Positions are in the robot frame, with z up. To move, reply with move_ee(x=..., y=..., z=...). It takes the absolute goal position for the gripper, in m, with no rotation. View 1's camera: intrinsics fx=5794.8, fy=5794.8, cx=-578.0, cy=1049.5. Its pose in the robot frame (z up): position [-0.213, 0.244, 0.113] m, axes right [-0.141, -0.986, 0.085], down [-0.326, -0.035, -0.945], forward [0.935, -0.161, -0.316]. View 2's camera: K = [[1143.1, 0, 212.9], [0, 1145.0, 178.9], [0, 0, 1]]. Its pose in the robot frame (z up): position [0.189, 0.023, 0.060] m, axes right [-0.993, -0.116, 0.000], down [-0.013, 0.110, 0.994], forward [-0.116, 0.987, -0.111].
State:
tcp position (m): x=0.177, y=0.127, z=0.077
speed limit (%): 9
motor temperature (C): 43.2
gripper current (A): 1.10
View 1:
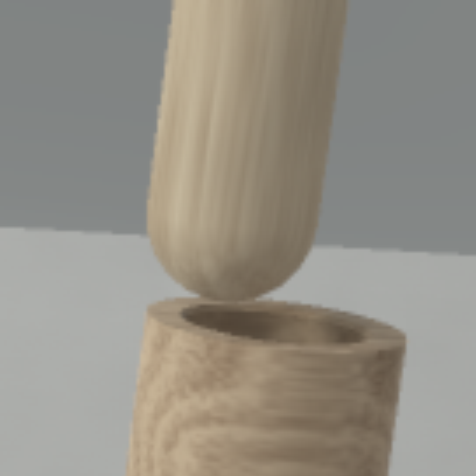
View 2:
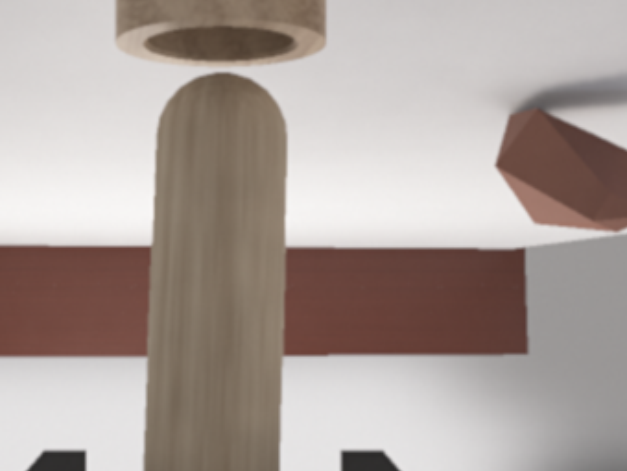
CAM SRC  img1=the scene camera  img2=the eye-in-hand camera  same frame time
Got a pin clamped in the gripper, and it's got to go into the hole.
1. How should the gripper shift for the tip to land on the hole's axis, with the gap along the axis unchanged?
move_ee(x=0.178, y=0.122, z=0.077)
